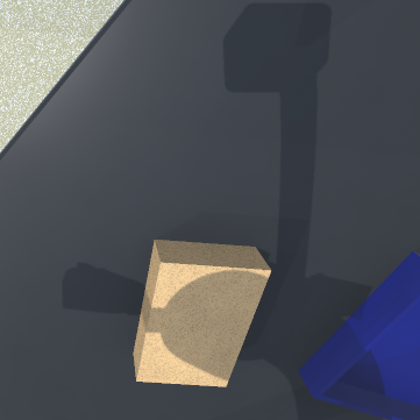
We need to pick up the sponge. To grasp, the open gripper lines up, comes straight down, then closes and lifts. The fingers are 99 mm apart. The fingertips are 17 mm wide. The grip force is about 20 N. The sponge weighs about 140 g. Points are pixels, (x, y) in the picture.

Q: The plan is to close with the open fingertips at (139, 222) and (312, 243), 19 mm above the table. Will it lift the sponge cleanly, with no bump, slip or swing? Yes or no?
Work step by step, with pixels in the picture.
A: Way in: clear.
Between the pads: nothing. They close 7 mm to the side of it.
Answer: No
